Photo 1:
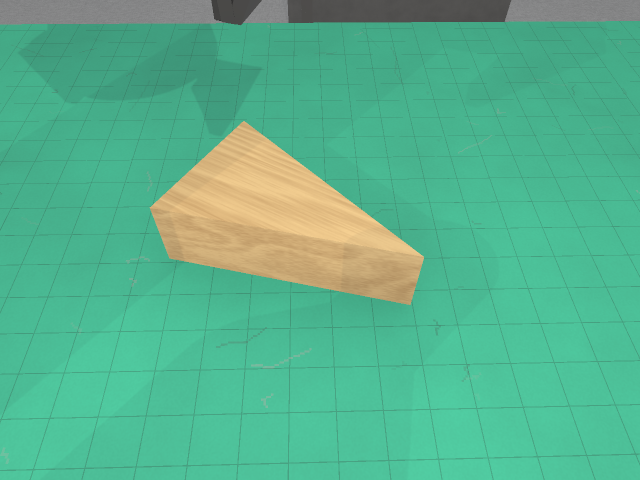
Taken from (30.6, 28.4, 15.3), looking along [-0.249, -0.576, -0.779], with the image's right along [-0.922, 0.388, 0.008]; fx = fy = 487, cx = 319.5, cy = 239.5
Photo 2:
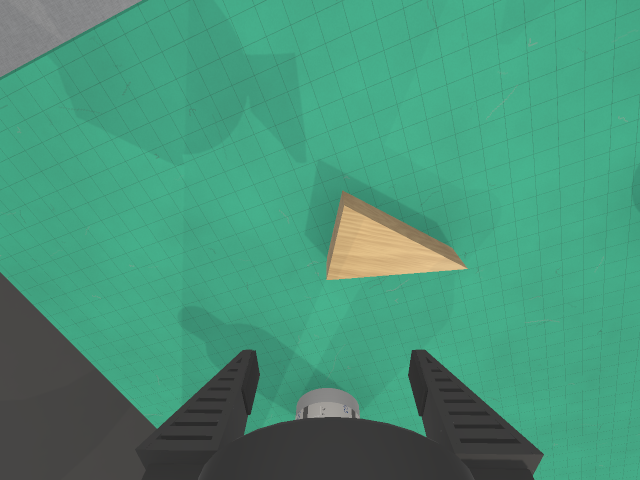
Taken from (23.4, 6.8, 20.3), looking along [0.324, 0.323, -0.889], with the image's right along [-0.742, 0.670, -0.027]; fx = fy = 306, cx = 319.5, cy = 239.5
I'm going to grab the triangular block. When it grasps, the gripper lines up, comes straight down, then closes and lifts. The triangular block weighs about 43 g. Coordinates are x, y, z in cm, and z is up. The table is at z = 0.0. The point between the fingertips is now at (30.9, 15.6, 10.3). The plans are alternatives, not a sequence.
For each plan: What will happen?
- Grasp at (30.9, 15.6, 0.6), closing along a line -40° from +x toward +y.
A finger hits the triangular block on the way in.
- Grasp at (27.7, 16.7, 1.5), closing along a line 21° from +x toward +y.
It's held firmly, and lifts cleanly.
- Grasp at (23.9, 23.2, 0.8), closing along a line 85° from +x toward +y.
A finger hits the triangular block on the way in.
